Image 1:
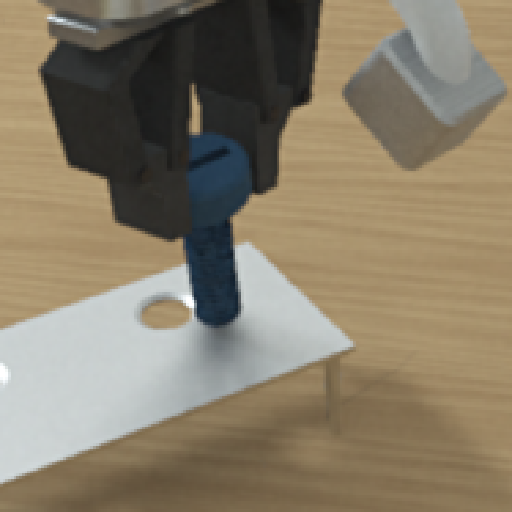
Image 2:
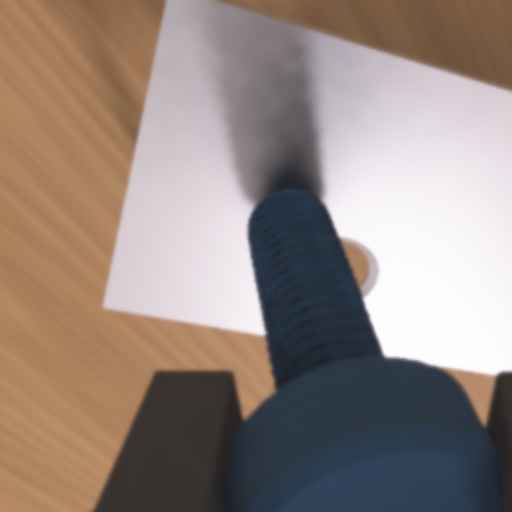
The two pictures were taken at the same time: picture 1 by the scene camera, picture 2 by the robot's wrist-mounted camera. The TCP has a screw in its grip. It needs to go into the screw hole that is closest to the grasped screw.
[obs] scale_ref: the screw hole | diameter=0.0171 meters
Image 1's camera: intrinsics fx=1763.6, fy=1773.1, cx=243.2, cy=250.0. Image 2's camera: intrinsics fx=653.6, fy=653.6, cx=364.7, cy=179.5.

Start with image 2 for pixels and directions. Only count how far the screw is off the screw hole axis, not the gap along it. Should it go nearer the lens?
No
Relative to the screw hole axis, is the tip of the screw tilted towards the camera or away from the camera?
Away
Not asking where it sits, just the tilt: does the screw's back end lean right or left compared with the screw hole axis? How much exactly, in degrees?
9 degrees right
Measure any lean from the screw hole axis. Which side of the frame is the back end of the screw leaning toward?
Right
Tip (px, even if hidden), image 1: [218, 310]
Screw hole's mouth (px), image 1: [166, 310]
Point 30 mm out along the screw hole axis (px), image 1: [158, 233]
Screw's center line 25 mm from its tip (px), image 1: [210, 254]
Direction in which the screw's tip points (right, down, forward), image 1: [0.09, 0.71, 0.69]
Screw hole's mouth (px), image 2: [328, 275]
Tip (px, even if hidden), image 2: [288, 224]
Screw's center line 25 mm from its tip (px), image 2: [313, 310]
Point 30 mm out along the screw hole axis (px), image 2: [338, 398]
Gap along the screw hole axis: 3 mm
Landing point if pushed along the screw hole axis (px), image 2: [288, 213]
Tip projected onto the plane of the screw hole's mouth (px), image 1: [218, 318]
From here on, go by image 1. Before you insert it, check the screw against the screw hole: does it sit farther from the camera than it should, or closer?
Closer
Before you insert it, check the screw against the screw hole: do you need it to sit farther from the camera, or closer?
Farther
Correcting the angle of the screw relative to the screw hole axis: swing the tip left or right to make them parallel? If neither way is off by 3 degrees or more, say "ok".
ok
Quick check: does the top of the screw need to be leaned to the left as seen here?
No.
